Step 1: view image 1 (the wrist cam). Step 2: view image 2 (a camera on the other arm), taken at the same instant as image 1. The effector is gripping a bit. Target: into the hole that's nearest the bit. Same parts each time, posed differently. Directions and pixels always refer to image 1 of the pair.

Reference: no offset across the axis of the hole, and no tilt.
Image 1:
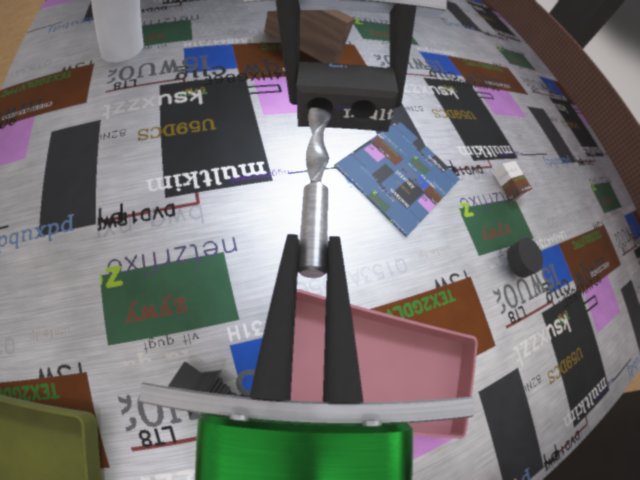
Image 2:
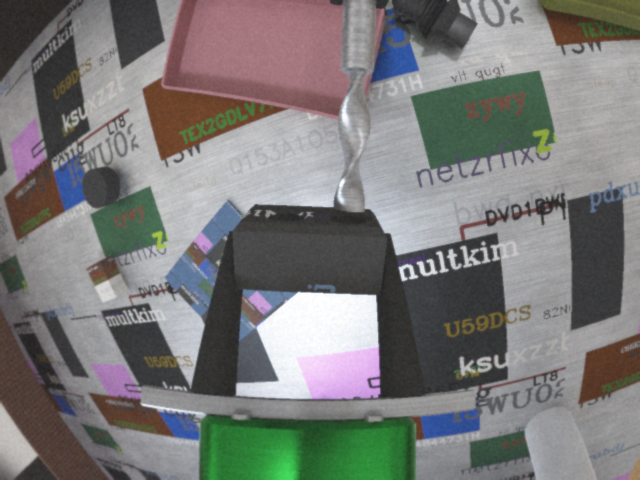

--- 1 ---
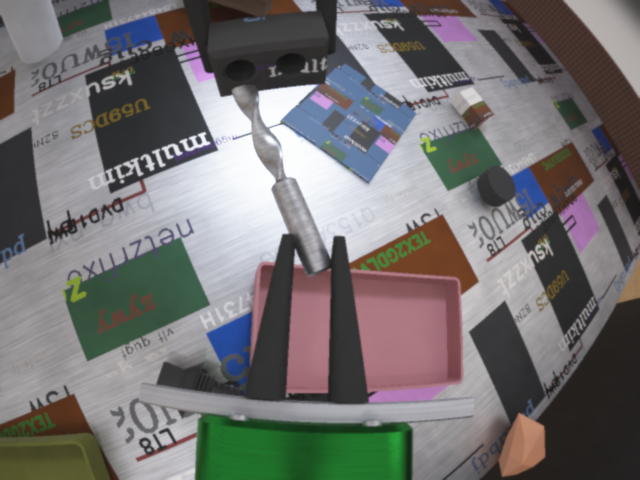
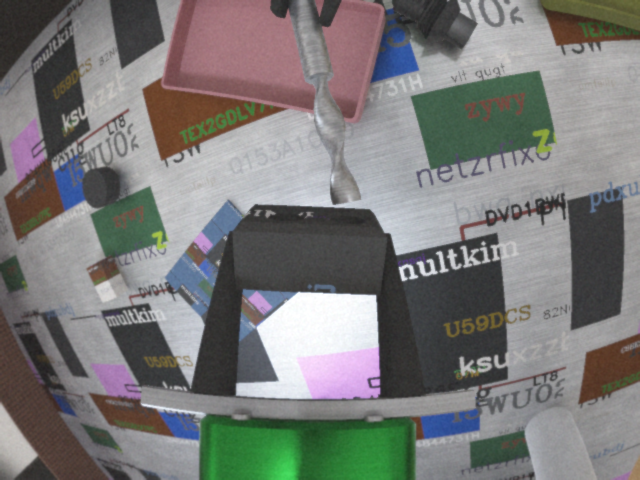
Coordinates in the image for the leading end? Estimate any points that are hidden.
(243, 88)

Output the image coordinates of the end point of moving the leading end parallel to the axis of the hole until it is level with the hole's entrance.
(243, 82)

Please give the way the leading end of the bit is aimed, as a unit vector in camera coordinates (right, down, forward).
[-0.39, -0.92, 0.08]

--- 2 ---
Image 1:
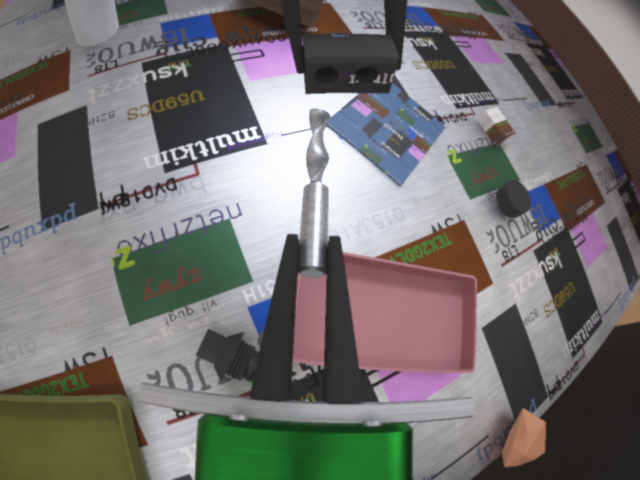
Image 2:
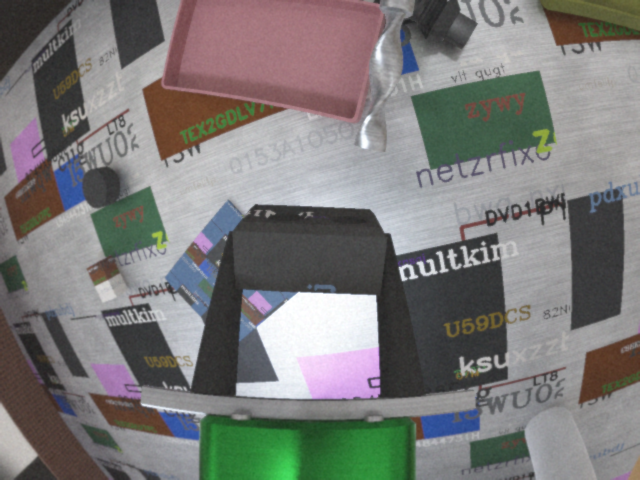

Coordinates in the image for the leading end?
(319, 112)

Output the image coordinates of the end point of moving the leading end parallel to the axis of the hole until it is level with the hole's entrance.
(316, 79)

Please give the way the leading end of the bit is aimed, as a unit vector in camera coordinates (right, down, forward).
[0.03, -0.89, 0.45]

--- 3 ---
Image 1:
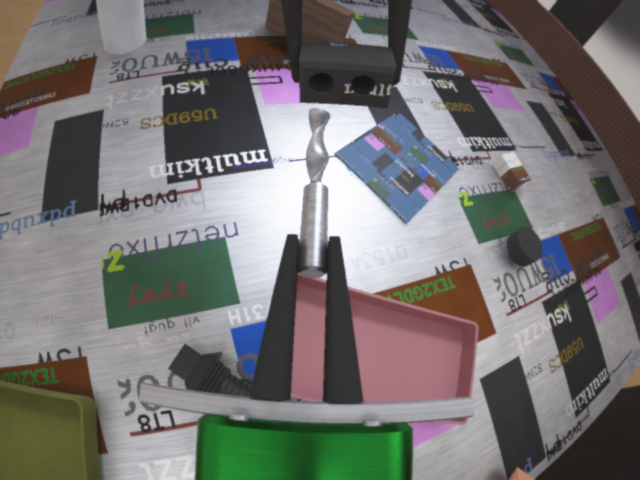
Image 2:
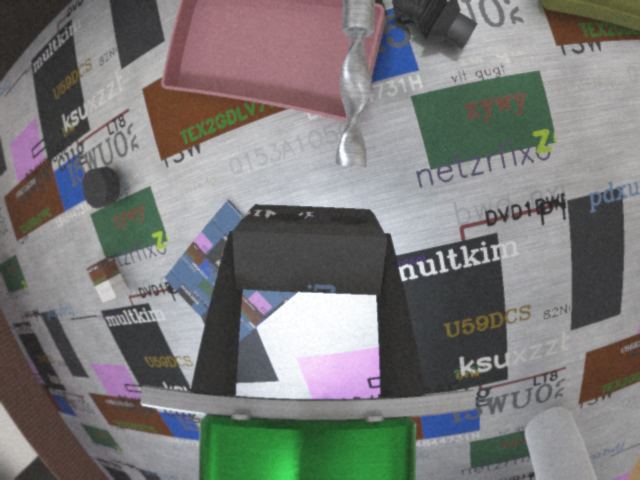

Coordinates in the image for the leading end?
(319, 112)

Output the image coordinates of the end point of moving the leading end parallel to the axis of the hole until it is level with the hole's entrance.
(321, 90)

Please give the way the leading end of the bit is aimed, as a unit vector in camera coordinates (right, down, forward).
[0.03, -0.89, 0.45]

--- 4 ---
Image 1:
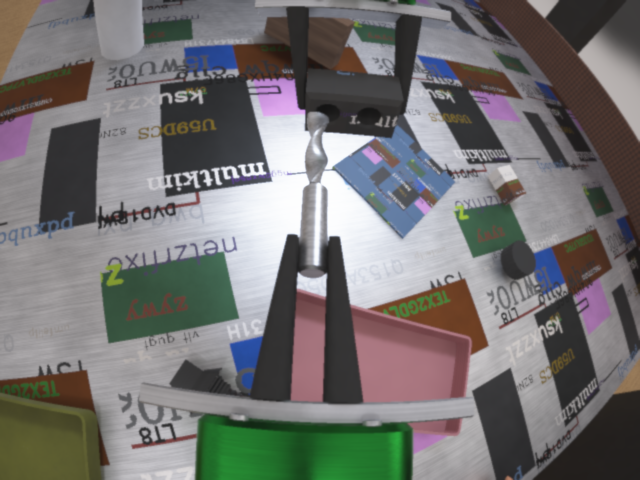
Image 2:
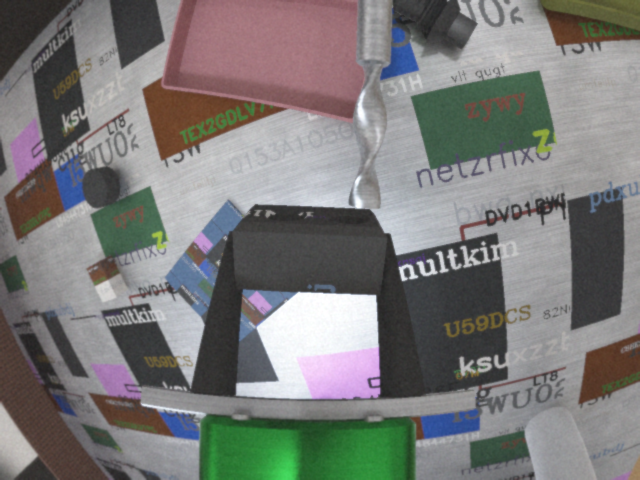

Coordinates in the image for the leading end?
(318, 116)

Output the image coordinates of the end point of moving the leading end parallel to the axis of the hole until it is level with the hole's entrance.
(318, 109)

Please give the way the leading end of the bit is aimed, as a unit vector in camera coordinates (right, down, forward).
[0.02, -0.88, 0.48]

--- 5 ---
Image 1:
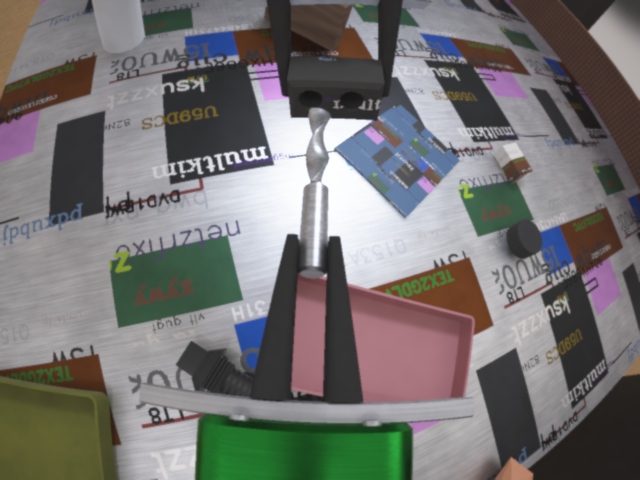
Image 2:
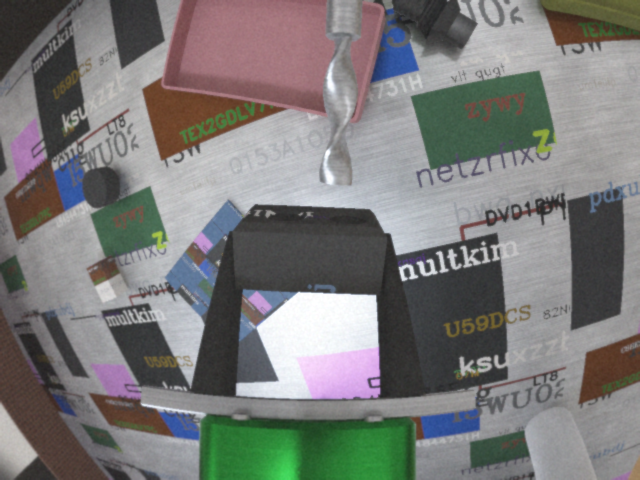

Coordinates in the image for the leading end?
(319, 112)

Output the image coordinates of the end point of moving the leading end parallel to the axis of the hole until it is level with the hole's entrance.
(320, 95)

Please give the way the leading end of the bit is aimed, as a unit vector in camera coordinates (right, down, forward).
[0.03, -0.89, 0.45]
